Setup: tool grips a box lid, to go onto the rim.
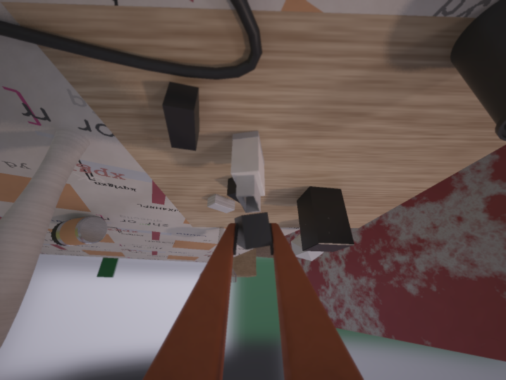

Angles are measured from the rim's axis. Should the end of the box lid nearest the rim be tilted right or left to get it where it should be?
right
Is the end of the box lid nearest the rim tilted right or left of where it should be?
left
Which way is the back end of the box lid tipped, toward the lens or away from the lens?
Away from the lens
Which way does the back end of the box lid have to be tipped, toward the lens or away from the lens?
Toward the lens
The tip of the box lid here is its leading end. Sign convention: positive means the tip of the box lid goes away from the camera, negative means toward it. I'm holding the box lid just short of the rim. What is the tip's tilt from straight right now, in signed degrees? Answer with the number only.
-18
